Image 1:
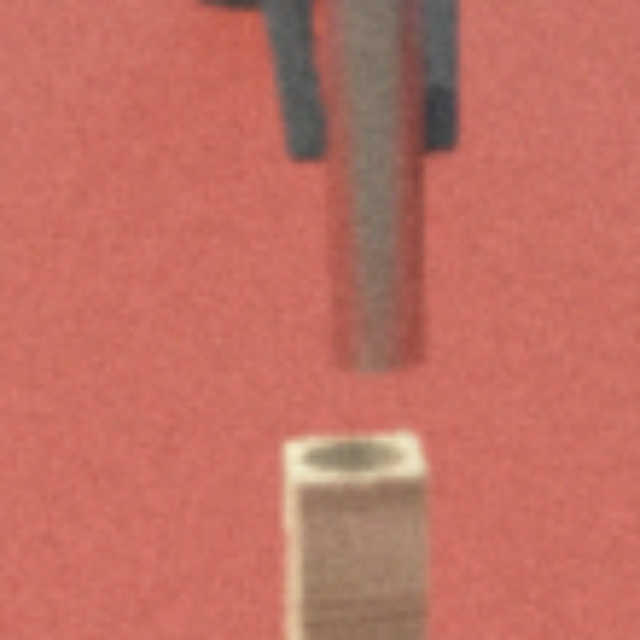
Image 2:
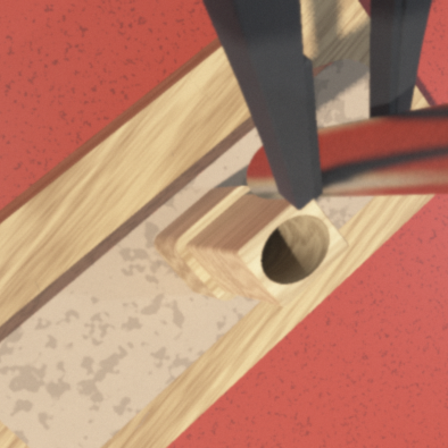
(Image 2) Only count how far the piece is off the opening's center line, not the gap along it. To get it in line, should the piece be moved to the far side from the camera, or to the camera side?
To the far side from the camera, 5.6 mm.
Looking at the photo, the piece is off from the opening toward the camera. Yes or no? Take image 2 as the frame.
Yes
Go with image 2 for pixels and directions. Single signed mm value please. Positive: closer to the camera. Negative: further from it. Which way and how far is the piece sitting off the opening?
5.6
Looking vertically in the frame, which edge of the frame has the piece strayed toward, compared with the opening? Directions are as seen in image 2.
The top edge
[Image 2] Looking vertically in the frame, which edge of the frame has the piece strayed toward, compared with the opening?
The top edge
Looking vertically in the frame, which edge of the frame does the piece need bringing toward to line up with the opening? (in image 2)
The bottom edge
